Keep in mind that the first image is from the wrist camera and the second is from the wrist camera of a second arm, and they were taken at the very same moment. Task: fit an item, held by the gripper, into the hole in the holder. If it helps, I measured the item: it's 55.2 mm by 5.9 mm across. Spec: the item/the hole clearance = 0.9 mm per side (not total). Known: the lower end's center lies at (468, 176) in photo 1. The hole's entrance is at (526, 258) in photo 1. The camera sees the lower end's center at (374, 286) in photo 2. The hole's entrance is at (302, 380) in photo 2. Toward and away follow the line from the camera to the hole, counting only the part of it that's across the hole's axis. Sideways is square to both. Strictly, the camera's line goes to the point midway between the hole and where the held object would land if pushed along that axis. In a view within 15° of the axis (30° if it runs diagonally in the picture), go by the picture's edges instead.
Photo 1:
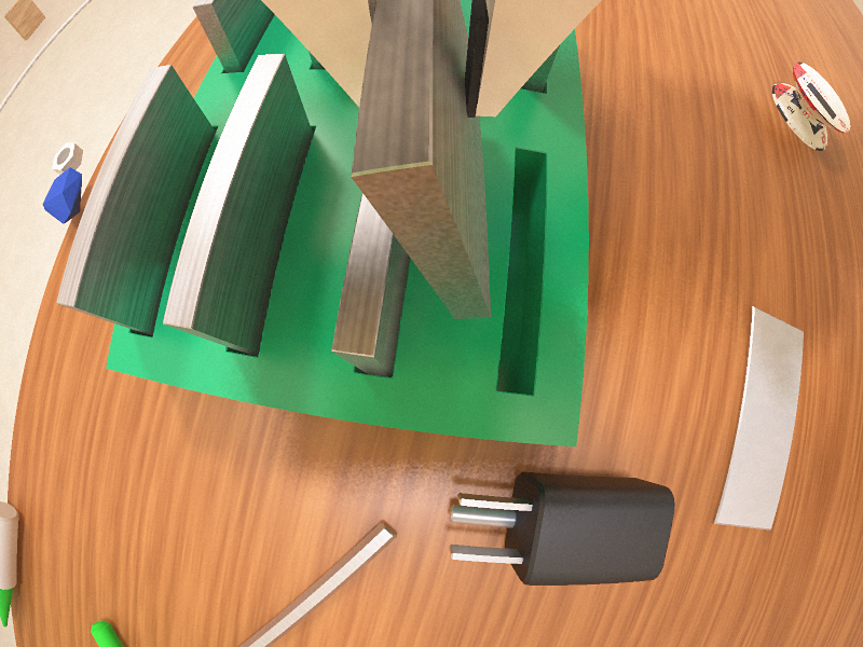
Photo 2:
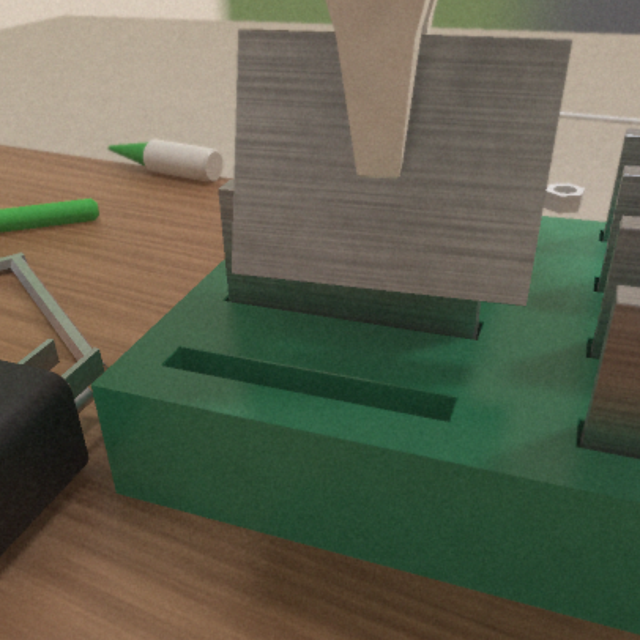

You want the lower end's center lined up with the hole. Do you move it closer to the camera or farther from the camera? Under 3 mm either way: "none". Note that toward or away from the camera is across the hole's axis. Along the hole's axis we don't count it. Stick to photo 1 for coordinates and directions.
closer
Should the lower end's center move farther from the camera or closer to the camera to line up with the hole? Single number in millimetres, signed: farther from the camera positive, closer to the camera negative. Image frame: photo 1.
-4.8
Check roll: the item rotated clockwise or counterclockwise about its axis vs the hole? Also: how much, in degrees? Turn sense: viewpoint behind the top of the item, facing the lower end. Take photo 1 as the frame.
7.4 degrees counterclockwise
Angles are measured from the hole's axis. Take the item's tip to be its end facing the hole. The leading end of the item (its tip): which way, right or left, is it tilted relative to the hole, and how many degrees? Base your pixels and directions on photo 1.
Right, 14.1°
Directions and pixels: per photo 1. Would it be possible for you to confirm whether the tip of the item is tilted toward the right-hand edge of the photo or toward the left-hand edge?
It is tilted toward the right-hand edge.
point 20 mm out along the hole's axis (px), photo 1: (554, 218)
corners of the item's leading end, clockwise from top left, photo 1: (450, 78), (476, 75), (490, 317), (455, 319)
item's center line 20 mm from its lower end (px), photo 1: (448, 105)
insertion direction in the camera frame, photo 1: [-0.03, 0.20, 0.98]
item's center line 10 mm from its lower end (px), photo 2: (379, 233)
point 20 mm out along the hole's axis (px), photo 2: (298, 285)
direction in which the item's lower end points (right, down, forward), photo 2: [-0.05, 0.94, 0.35]
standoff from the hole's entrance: 13.8 mm
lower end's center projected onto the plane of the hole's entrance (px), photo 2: (372, 348)
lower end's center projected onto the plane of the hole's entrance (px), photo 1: (461, 208)
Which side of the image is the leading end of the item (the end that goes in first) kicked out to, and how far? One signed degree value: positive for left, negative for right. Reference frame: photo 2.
4.7°
